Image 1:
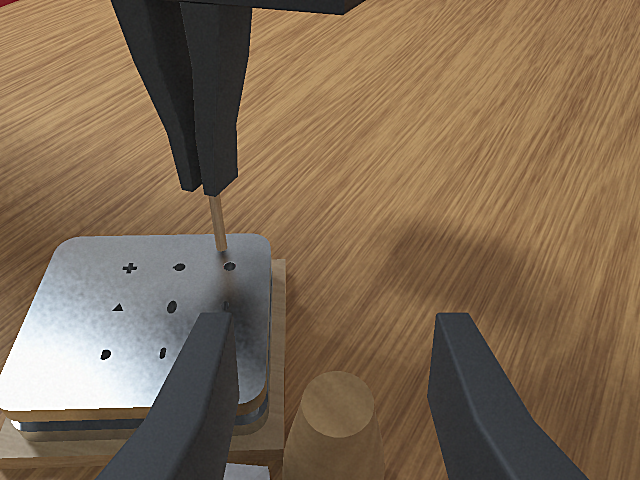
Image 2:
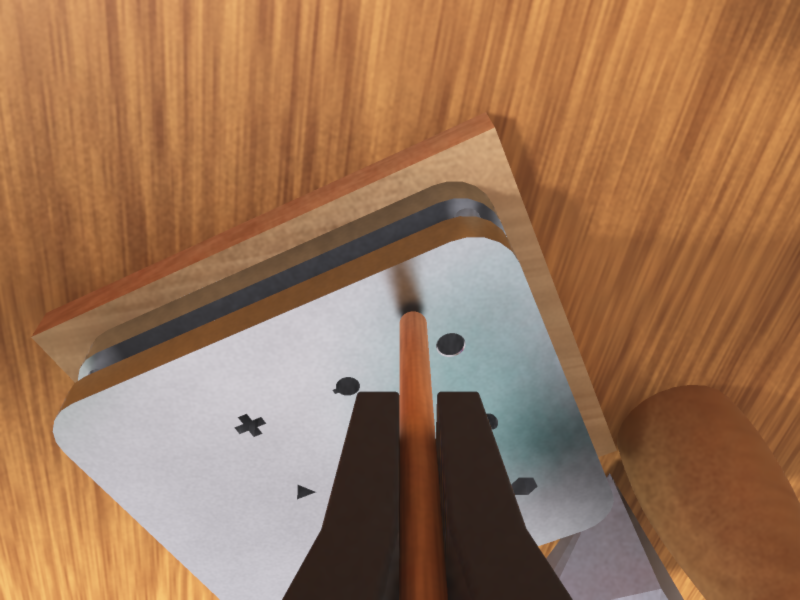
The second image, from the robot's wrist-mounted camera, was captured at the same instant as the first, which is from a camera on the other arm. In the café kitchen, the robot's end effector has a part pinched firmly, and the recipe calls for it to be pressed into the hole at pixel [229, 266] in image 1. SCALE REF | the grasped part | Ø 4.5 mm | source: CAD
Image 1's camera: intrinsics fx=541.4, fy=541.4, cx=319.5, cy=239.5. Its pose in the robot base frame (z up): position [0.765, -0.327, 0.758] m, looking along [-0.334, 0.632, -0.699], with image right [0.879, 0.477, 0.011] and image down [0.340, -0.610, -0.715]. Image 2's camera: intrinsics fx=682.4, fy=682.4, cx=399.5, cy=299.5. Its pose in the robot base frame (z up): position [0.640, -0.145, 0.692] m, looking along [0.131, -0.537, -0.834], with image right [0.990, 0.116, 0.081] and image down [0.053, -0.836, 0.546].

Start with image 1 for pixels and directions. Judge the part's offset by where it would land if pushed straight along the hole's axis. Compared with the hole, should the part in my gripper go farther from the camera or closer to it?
It should go closer to the camera.
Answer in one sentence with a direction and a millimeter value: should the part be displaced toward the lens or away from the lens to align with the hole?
It should be displaced 9.0 mm toward the lens.
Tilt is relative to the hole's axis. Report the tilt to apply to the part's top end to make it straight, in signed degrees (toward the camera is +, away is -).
+9°
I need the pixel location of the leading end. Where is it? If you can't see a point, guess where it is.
(221, 248)
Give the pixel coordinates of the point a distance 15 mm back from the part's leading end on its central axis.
(217, 217)
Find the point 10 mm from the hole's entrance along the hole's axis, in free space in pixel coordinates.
(226, 248)
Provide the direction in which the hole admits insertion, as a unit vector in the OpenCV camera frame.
[-0.01, 0.72, 0.70]
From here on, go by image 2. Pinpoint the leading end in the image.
(413, 323)
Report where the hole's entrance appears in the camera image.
(450, 345)
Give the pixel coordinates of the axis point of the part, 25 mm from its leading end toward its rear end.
(416, 411)
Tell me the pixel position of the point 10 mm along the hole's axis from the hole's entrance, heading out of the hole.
(459, 382)
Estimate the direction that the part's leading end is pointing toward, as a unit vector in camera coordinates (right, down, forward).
[0.00, -0.43, 0.90]
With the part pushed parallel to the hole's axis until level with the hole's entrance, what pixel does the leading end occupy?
(412, 317)
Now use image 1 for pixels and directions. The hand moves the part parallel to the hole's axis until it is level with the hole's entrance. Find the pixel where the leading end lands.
(222, 251)
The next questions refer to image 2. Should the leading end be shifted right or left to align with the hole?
right
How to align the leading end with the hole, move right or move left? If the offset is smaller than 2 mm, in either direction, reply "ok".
right
